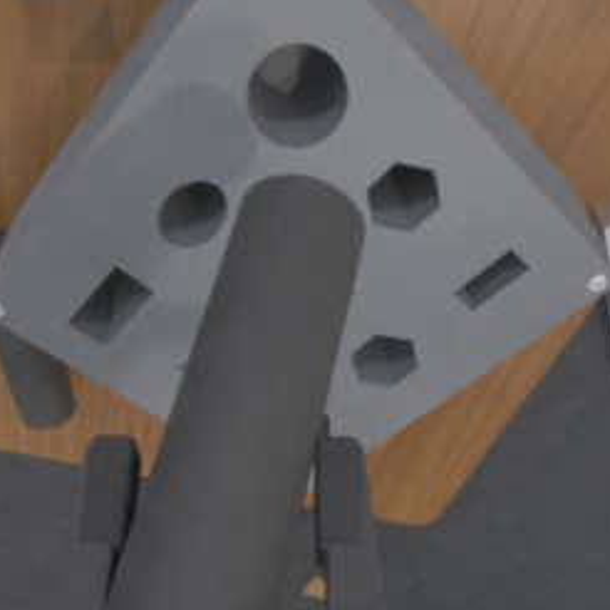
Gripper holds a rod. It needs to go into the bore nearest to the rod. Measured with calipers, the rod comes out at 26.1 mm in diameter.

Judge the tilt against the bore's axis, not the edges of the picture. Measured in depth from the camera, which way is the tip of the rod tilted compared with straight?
Toward the camera

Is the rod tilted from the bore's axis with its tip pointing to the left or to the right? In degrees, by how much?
13.7 degrees right

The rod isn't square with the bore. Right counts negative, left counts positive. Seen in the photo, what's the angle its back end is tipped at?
13.7°

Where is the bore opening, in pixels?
[297, 98]

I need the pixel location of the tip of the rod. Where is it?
[301, 225]

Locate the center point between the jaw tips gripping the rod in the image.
[226, 448]

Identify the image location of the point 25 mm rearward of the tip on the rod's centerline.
[273, 324]

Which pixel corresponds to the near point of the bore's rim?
[295, 43]

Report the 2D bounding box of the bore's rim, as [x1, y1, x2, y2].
[246, 43, 348, 148]

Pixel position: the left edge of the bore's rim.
[246, 101]

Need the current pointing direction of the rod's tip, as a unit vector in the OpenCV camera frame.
[0.23, -0.88, 0.42]

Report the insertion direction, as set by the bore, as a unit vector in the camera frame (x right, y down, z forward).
[0.01, -0.74, 0.67]

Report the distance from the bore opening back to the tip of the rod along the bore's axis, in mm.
61.5

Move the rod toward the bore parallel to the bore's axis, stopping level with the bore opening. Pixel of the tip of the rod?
[297, 98]
